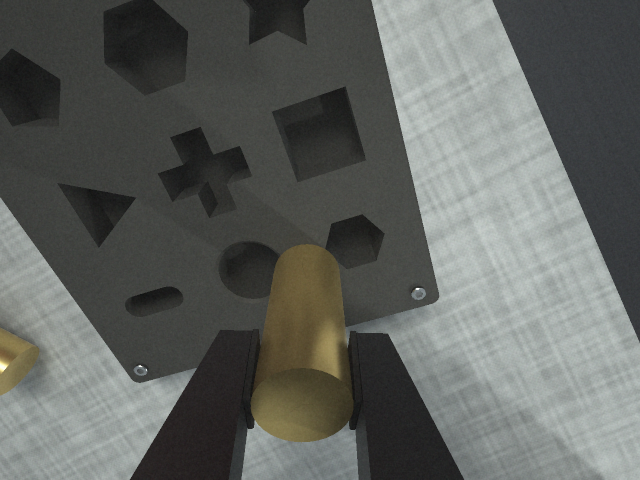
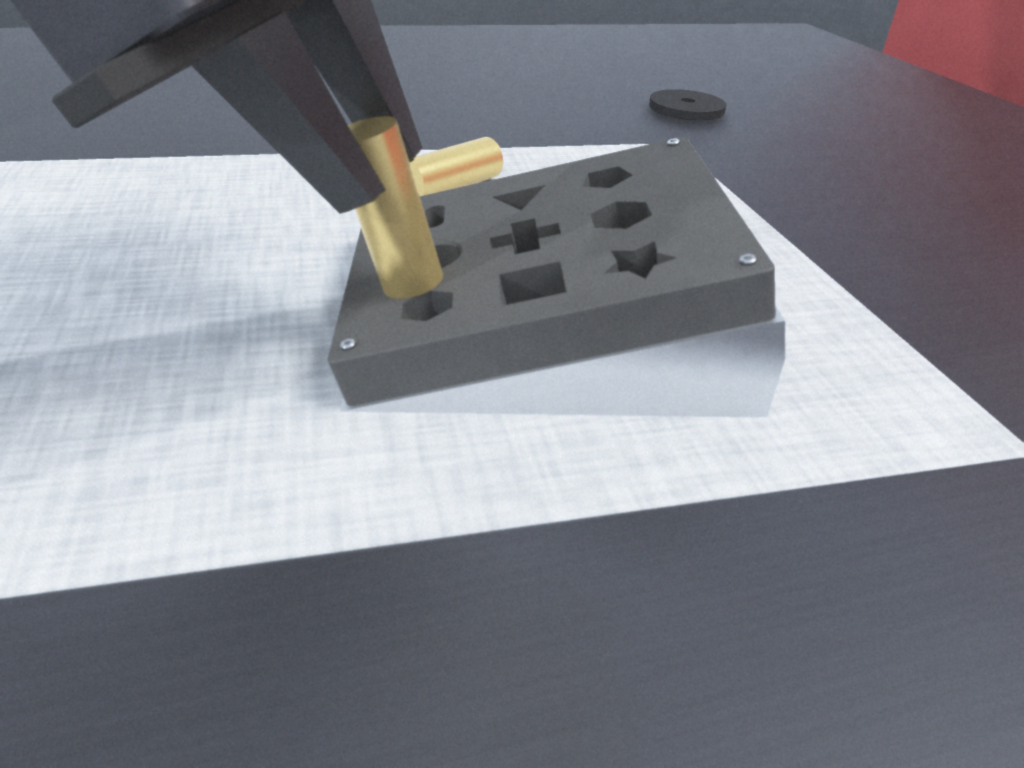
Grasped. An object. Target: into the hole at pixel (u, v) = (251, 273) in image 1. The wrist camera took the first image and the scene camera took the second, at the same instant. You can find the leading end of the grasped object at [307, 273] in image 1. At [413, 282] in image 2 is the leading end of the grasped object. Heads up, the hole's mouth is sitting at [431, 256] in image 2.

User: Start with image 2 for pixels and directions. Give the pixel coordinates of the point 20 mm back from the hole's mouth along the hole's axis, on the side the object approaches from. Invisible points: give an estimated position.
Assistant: [411, 193]
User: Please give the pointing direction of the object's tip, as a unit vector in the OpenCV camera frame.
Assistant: [0.21, 0.79, 0.58]
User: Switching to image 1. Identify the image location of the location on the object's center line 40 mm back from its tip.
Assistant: [302, 389]
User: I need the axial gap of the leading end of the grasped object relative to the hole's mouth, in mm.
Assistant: 0 mm
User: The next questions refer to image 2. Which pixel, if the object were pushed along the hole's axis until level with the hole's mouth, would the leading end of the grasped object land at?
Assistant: [413, 282]
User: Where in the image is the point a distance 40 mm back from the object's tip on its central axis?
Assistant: [368, 144]
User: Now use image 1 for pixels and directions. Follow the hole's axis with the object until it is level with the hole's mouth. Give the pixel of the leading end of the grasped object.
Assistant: [307, 272]
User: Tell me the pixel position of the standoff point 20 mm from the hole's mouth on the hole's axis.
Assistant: [238, 319]
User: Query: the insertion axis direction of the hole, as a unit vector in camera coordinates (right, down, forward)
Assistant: [-0.02, -0.44, 0.90]
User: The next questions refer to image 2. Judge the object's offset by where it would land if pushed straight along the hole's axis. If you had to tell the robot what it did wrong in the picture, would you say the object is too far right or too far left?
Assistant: I'd say it's too far left.
